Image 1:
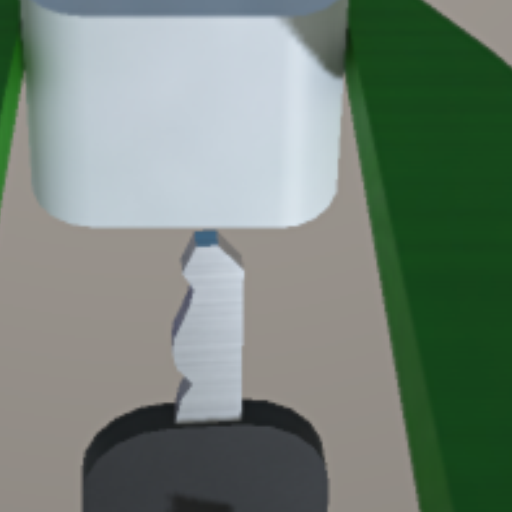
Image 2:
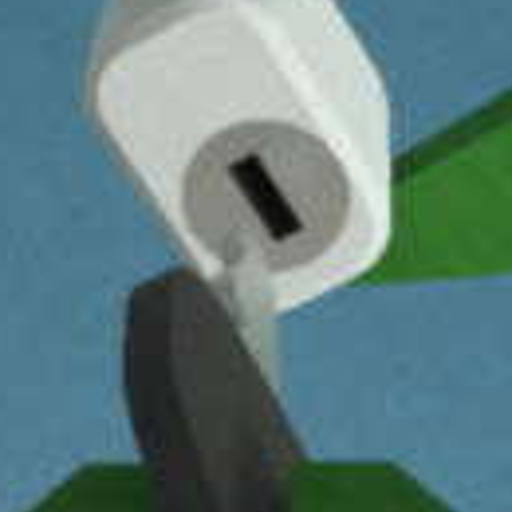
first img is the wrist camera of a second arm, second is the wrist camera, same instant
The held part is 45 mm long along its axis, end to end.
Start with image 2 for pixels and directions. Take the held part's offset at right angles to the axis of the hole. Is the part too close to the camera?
Yes.
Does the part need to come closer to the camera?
No.
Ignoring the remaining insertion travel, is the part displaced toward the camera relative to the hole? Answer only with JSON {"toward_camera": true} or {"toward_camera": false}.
{"toward_camera": true}
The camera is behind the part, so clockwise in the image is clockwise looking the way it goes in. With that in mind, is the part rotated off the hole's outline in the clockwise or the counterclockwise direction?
It's rotated off in the clockwise direction.
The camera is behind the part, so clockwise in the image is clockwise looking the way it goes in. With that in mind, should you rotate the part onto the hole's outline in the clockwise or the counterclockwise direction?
Rotate it in the counterclockwise direction.
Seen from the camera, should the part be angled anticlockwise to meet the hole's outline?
Yes
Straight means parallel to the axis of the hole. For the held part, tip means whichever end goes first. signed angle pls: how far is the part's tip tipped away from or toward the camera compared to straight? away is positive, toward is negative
+2°
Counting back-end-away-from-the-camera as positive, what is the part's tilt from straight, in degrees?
-2 degrees
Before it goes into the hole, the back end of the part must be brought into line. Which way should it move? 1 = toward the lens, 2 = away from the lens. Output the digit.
2
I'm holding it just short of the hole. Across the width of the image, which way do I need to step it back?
To the right.
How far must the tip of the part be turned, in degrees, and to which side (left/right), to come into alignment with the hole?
3 degrees, right
